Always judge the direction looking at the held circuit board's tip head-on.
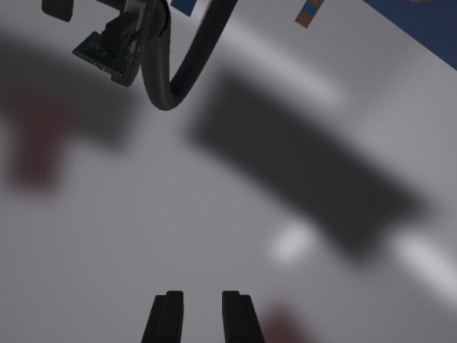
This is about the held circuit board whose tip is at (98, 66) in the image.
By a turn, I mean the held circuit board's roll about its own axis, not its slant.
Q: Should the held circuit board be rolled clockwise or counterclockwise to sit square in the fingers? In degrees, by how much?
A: counterclockwise, 6.8 degrees
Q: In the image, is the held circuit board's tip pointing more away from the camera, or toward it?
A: toward
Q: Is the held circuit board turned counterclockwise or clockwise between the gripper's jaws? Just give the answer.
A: clockwise
